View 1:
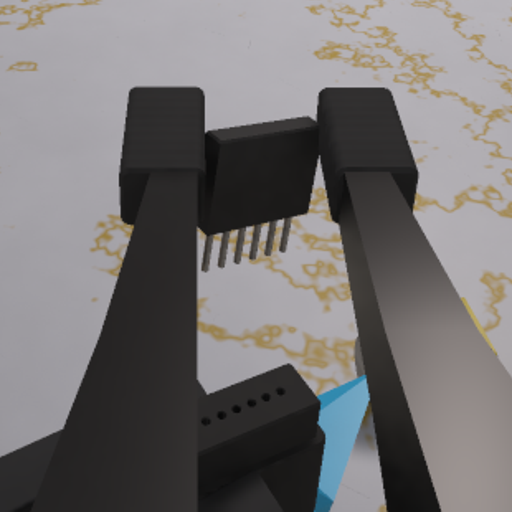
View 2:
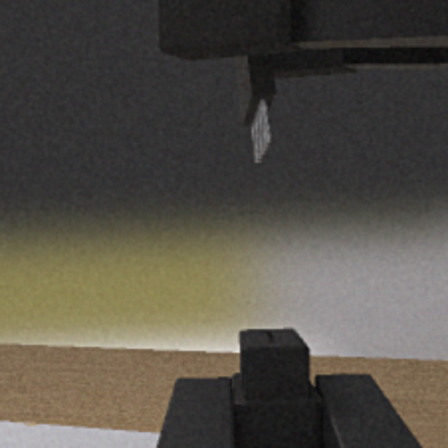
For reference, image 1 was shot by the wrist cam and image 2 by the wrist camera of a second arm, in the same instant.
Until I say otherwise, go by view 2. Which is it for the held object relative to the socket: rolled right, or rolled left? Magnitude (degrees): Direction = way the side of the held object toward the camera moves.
right, 4.0°
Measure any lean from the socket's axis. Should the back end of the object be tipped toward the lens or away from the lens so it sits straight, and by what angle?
Toward the lens, 7.2°
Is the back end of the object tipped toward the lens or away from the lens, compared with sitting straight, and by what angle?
Away from the lens, 7.2°
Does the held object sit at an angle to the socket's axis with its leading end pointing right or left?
right
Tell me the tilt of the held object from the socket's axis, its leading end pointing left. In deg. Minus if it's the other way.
-4.4
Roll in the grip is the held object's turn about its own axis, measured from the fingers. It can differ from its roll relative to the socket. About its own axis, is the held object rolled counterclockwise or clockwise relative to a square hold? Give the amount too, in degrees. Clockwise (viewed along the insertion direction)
counterclockwise, 31.1°
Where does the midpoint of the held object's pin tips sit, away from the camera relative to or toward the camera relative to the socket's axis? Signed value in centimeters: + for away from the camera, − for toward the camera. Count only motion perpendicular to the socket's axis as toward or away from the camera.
-0.17
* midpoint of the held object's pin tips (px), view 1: (244, 259)
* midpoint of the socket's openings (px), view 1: (244, 406)
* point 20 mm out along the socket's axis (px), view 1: (253, 303)
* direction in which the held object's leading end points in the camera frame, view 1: [-0.15, 0.93, 0.35]
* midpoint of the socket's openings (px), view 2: (271, 337)
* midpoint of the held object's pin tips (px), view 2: (262, 152)
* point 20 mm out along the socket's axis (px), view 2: (267, 205)
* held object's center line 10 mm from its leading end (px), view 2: (255, 88)
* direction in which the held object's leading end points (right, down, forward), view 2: [0.10, 0.99, -0.14]
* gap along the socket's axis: 2.79 cm
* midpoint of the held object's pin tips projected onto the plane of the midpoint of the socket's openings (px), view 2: (268, 338)
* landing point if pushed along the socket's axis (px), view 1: (232, 407)
